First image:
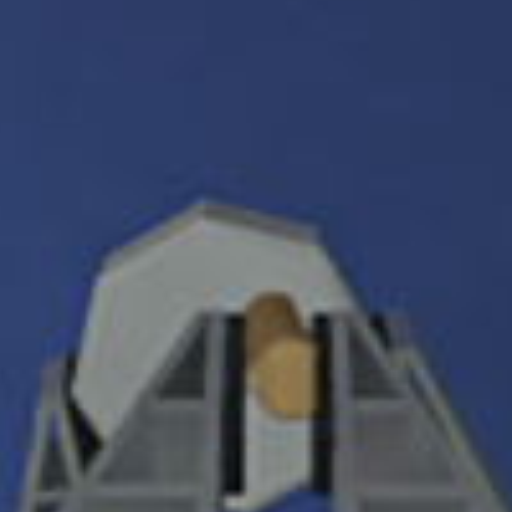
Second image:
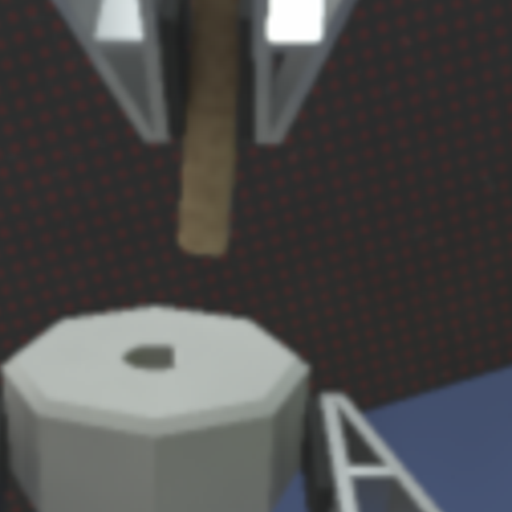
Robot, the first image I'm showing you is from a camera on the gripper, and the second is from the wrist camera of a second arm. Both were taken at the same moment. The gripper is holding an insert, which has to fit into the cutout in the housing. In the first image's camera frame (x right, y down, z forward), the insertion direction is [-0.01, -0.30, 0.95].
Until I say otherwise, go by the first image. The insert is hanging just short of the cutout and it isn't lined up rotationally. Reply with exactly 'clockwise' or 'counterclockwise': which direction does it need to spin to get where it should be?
counterclockwise
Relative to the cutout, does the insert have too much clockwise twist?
Yes.
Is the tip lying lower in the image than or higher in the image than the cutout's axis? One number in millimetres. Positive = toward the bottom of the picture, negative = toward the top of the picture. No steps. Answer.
-10
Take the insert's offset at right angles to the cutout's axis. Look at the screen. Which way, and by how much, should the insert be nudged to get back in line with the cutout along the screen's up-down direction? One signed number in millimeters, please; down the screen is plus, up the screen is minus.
+10 mm
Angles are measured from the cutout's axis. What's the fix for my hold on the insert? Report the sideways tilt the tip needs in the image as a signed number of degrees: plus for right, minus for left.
2°
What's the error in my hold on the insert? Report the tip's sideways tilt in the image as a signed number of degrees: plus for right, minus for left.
-2°
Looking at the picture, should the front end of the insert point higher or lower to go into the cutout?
higher
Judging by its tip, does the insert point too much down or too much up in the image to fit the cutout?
down
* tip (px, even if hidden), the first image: [272, 324]
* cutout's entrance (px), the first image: [225, 373]
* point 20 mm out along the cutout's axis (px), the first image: [222, 420]
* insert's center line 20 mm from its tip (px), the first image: [283, 356]
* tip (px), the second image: [209, 248]
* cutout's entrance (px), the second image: [155, 356]
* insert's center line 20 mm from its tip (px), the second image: [220, 92]
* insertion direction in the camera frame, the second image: [0.00, 0.88, 0.48]
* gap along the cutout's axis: 12 mm
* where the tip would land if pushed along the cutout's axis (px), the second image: [207, 332]
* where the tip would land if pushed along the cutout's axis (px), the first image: [270, 301]
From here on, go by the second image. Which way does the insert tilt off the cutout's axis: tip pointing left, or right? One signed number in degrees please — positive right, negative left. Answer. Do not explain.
-3
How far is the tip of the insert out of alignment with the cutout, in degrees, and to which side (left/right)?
3 degrees, left
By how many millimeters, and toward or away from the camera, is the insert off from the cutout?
9 mm away from the camera.
